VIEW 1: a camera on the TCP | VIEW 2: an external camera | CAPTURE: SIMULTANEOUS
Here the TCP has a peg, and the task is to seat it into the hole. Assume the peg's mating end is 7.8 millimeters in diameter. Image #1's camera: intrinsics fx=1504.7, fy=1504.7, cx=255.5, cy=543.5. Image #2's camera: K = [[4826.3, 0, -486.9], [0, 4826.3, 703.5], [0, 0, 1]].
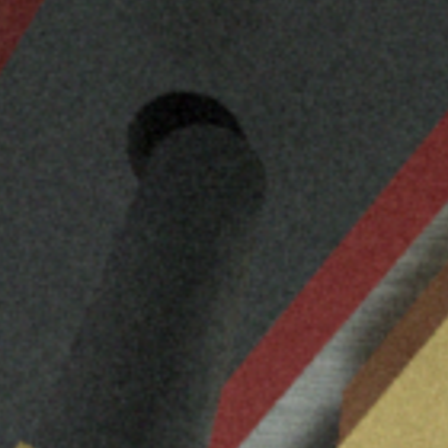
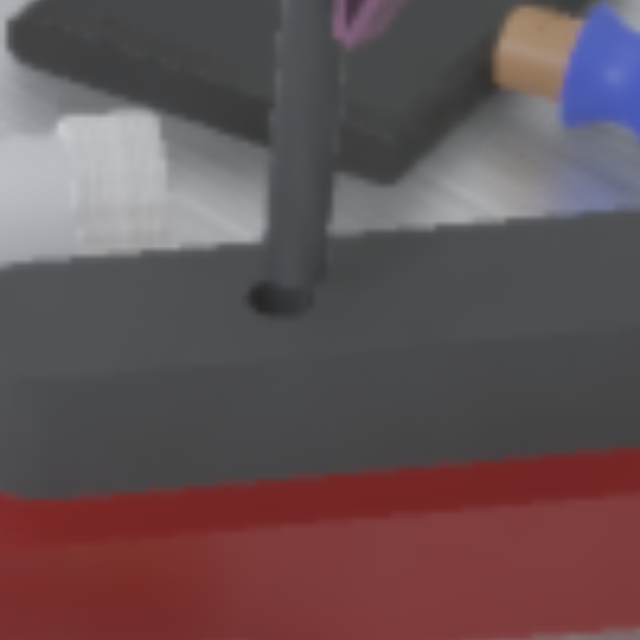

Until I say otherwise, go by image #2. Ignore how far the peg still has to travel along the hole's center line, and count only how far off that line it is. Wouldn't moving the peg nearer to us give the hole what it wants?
No

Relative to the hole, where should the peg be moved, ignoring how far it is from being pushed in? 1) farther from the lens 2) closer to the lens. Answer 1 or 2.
1

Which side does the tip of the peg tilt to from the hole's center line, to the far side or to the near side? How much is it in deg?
Near side, 2°

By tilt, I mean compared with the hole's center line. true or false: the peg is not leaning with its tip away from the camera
true
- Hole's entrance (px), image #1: (186, 150)
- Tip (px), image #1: (206, 184)
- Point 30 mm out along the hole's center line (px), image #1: (111, 388)
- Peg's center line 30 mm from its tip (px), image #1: (128, 428)
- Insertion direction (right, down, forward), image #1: [0.09, -0.61, 0.79]
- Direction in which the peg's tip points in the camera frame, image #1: [0.10, -0.58, 0.81]
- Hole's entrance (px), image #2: (280, 298)
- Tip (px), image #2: (293, 270)
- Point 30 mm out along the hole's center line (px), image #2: (293, 84)
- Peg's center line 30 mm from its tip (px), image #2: (312, 50)
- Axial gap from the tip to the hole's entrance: 5.0 mm
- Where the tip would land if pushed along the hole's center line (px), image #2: (291, 305)
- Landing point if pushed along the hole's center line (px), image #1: (215, 152)

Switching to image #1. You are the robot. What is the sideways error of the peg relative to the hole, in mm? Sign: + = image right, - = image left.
+1.8 mm
